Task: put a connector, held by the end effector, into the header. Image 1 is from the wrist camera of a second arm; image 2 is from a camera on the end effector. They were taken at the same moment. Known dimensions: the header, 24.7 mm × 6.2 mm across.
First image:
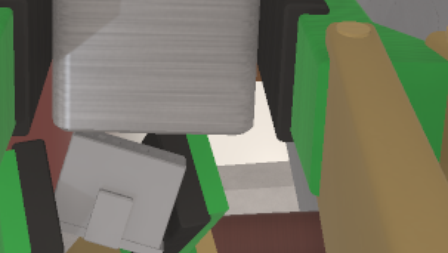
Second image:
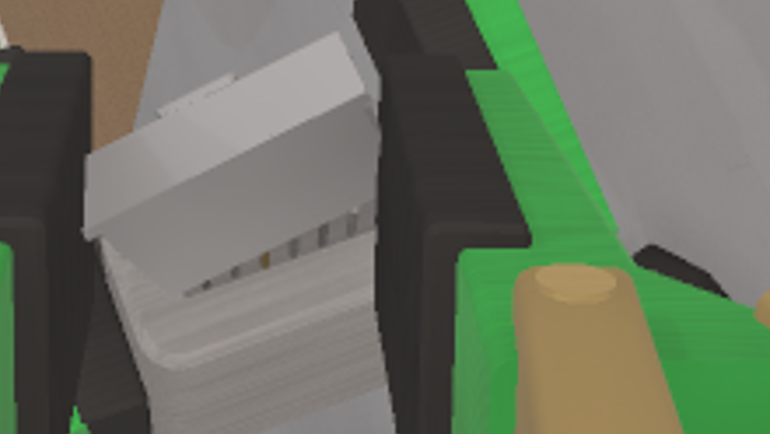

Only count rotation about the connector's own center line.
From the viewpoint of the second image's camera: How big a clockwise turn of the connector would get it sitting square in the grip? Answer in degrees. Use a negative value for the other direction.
22
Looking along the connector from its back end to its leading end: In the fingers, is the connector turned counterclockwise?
Yes
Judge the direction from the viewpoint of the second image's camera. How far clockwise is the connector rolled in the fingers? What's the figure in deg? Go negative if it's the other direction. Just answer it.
-22
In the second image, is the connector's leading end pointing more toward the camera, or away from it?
Away
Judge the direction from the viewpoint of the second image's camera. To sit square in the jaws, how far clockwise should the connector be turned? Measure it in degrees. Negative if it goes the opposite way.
22
